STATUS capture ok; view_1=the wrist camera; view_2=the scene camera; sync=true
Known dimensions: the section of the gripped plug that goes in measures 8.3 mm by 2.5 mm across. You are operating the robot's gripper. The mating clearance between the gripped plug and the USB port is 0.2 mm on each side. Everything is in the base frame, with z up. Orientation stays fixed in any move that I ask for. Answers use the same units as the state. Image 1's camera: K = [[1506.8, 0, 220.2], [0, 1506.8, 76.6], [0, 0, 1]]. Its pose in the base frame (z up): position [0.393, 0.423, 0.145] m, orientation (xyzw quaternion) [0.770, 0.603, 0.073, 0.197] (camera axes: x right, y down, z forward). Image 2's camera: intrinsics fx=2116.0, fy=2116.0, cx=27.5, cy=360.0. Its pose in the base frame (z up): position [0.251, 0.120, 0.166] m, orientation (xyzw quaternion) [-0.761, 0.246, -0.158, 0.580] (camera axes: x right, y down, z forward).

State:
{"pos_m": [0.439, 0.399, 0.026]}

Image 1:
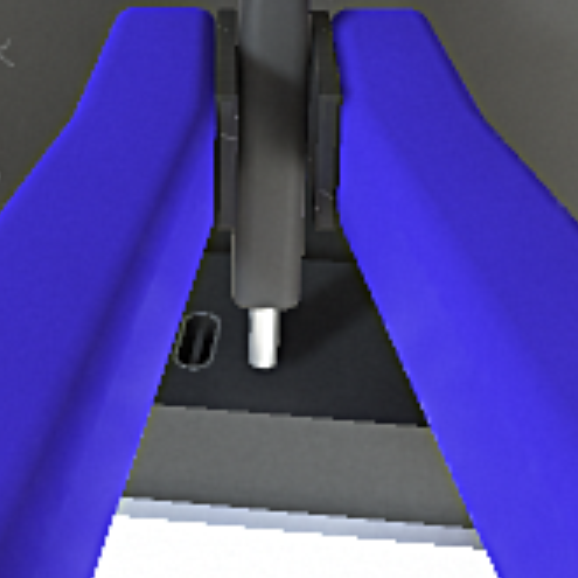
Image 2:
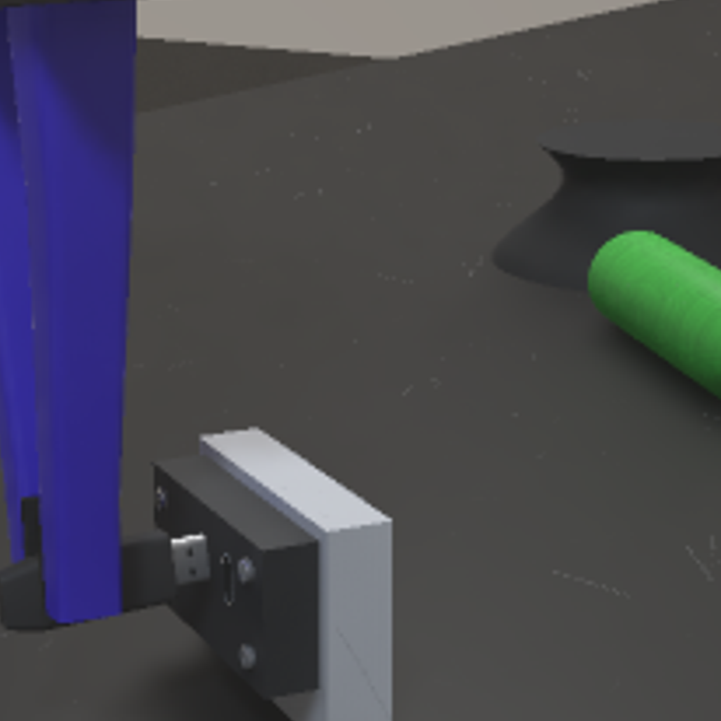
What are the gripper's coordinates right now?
[0.439, 0.399, 0.026]
